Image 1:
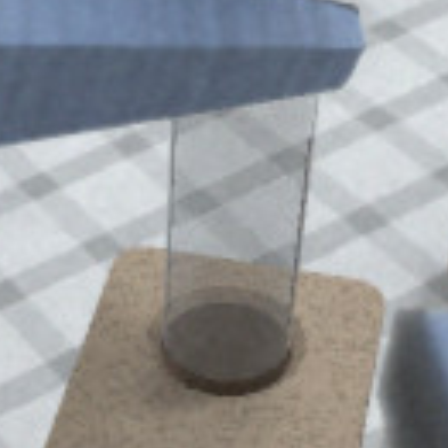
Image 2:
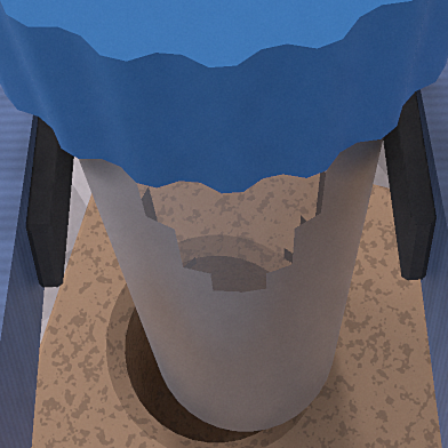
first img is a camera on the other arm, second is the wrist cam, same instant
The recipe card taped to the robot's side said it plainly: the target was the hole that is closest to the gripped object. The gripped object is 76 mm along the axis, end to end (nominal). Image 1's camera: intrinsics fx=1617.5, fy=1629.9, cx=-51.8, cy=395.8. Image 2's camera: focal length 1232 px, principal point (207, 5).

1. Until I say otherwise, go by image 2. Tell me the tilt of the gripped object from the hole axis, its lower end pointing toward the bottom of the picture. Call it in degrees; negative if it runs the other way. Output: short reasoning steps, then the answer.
Lower end at (245, 340)
50 mm back along its center line: (228, 113)
If it were straight, that would be at (227, 116)
The difference has a component of 3.7 px toward the top of the picture
At about 18.96 px/mm, that's 3.7 / 18.96 = 0.2 mm
Its back end leans asin(0.2 / 50) = 0° that way
Final answer: 0

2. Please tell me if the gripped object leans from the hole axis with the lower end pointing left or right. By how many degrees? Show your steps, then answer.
Lower end at (245, 340)
50 mm back along its center line: (228, 113)
If it were straight, that would be at (227, 116)
The difference has a component of 1.4 px right
At about 20.41 px/mm, that's 1.4 / 20.41 = 0.1 mm
Its back end leans asin(0.1 / 50) = 0° that way
Final answer: 0°

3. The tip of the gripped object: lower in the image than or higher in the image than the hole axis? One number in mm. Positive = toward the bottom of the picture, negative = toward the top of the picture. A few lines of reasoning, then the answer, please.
Lower end at (245, 340), hole at (216, 342)
Gap along the axis ≈ 2.4 mm
Pushed straight in, it lands at (245, 346)
Its miss has a component of 3.9 px toward the bottom of the picture
Scale that way ≈ 11.69 px/mm
Offset = 3.9 / 11.69 = 0.3 mm
Final answer: +0.3
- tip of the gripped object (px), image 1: (226, 340)
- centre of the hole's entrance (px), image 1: (226, 339)
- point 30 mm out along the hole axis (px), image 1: (240, 141)
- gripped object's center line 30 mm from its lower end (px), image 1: (241, 139)
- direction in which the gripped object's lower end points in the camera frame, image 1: [0.07, 0.69, 0.72]
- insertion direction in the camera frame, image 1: [0.07, 0.69, 0.72]
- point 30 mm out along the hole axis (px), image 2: (198, 242)
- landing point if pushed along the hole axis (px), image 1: (224, 354)
